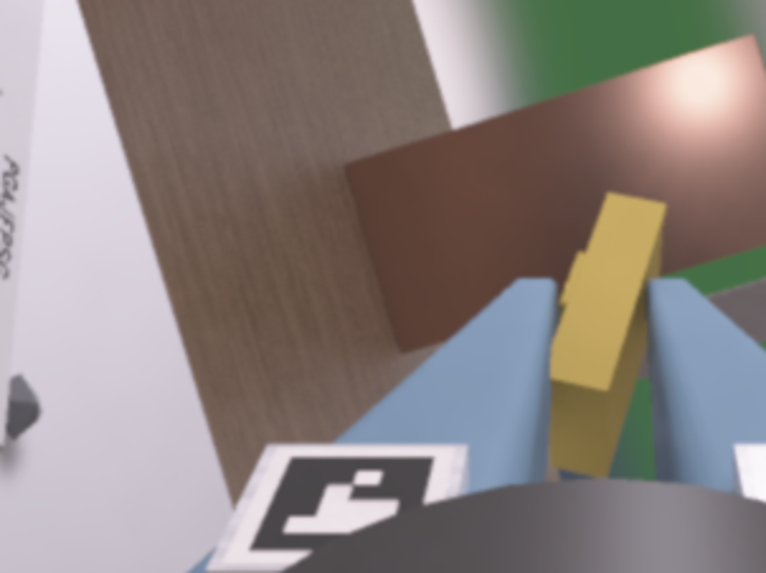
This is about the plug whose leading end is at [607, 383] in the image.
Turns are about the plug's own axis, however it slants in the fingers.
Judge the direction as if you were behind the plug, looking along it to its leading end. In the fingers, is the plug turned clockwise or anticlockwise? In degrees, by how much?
Clockwise, 15.0 deg
